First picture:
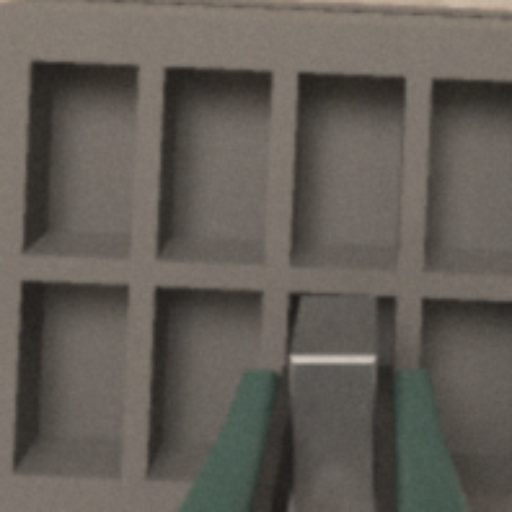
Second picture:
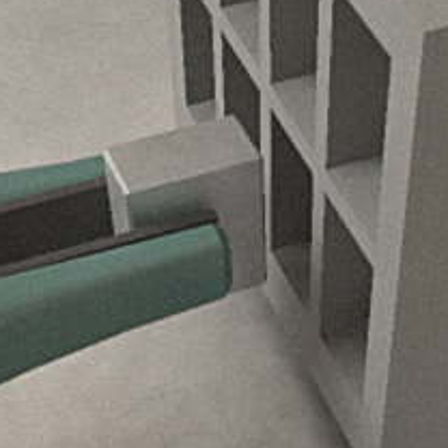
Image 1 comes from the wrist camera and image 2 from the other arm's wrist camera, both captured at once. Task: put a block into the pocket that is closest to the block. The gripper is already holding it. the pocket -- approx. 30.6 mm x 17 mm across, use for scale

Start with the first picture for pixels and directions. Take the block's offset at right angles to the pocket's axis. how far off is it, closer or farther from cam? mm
closer, 5.4 mm
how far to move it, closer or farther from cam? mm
farther, 5.4 mm
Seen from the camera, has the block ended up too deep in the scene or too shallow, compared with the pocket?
Too shallow
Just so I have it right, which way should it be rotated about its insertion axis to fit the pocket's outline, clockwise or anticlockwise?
Clockwise
